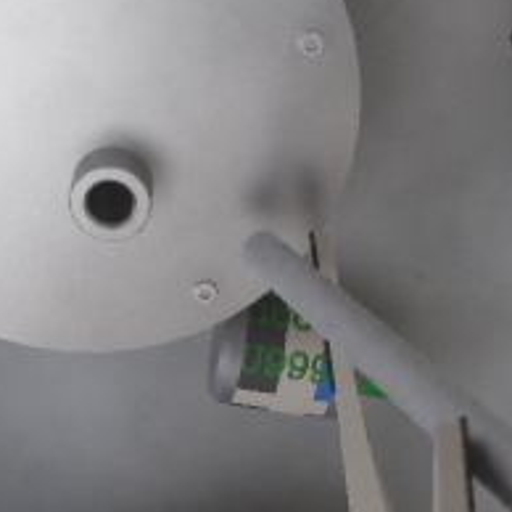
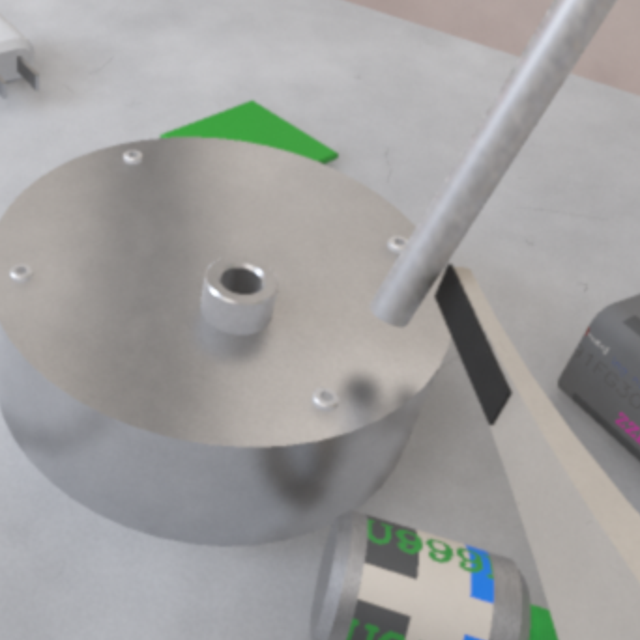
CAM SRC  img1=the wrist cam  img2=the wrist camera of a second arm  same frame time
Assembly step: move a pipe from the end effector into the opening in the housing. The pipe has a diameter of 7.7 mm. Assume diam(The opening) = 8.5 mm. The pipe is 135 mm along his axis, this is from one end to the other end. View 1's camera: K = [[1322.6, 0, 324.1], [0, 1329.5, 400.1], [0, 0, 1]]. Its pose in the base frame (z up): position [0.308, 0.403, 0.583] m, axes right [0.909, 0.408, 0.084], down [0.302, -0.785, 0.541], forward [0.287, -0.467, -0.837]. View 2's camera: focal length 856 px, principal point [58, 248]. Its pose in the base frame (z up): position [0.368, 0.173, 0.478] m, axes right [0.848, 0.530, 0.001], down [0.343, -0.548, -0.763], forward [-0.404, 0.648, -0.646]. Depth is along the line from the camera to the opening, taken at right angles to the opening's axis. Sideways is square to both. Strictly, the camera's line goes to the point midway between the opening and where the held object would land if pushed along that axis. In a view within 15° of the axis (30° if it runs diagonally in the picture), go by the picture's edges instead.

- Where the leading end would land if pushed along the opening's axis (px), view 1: [261, 245]
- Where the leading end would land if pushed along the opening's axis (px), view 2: [385, 323]
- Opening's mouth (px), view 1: [110, 204]
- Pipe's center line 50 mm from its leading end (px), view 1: [360, 337]
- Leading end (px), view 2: [388, 314]
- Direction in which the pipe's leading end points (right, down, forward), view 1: [-0.34, -0.36, 0.87]
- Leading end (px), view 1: [261, 251]

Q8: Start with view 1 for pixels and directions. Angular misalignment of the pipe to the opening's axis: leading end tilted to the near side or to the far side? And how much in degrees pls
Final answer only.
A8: Far side, 11.2°

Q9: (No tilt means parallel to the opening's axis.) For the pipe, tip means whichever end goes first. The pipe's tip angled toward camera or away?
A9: away
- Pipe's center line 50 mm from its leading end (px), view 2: [538, 75]
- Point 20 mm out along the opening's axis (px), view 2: [256, 200]
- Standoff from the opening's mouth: 2 mm
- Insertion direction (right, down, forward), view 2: [0.00, 0.76, 0.65]
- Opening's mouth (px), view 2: [241, 278]
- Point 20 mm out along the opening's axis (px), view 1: [104, 254]
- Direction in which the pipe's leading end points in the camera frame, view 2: [-0.28, 0.81, 0.51]
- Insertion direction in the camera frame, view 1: [-0.08, -0.54, 0.84]

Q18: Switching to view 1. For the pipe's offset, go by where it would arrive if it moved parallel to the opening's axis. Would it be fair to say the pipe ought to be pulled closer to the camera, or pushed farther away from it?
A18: pulled

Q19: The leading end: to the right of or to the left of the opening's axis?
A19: Right

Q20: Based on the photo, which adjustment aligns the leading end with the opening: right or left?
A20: Left
